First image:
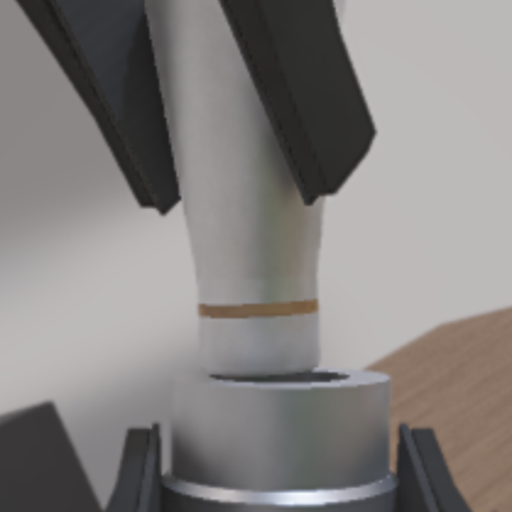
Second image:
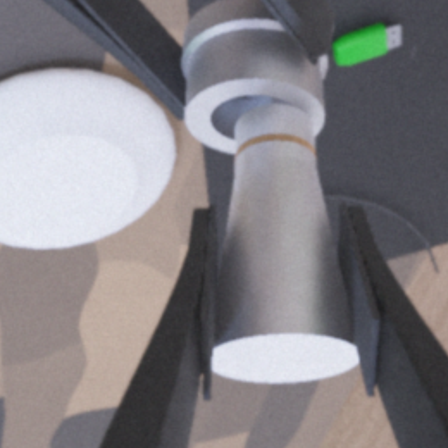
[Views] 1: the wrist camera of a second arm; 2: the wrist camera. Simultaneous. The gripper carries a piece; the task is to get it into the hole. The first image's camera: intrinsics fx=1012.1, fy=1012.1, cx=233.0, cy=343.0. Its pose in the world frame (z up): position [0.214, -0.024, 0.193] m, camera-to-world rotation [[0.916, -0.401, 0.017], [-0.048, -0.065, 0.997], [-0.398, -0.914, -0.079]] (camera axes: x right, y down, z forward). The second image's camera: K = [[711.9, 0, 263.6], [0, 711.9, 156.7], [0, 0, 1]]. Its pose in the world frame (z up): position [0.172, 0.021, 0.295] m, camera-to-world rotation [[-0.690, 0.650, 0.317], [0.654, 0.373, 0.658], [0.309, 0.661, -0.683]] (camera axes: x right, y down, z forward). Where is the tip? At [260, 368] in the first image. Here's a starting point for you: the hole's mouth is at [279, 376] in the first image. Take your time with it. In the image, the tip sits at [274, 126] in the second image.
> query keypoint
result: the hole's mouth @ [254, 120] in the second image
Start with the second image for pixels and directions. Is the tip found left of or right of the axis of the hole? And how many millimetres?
right, 5 mm

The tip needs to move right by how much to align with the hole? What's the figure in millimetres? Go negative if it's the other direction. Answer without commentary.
-5

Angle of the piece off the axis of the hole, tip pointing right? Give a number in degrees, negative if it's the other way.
-1

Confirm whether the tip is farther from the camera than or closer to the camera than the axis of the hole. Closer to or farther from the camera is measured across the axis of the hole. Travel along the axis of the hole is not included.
farther

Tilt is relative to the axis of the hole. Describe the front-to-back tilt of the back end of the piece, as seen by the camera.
Leaning toward the camera
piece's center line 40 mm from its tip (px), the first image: [249, 101]
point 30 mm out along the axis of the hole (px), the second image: [255, 238]
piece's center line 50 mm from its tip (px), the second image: [282, 332]
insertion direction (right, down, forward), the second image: [-0.01, -0.87, 0.50]
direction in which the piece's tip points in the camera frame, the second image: [-0.02, -0.84, 0.54]
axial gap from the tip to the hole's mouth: 1 mm
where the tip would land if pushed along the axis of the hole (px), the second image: [274, 123]
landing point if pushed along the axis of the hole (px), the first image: [260, 373]

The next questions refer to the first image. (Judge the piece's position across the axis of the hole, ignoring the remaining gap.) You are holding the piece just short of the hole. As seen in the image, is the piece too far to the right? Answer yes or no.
No

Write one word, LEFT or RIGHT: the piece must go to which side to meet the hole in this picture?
RIGHT

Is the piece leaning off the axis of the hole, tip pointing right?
yes

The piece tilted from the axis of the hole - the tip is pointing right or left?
right
